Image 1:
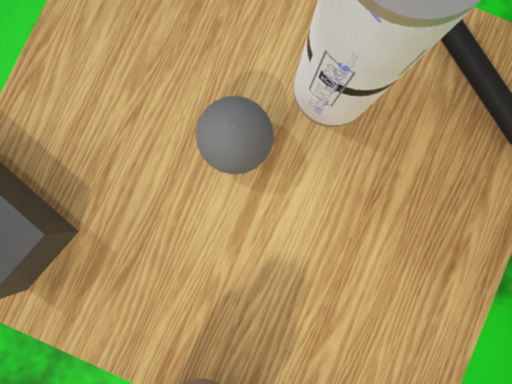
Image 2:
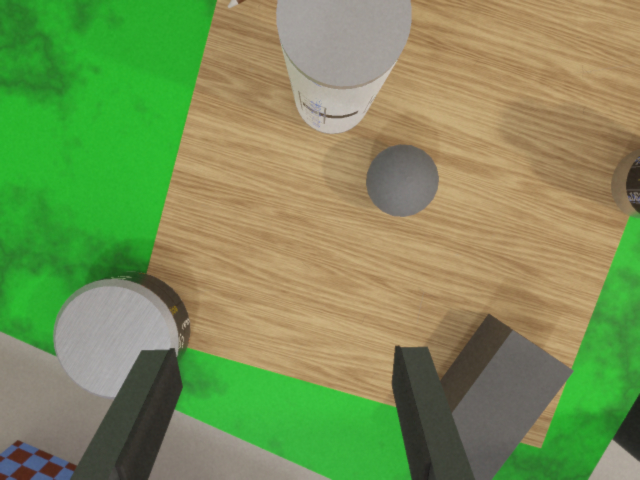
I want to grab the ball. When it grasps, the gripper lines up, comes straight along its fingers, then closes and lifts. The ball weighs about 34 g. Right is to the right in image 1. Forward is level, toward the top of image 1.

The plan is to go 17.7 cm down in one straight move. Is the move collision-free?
Yes.
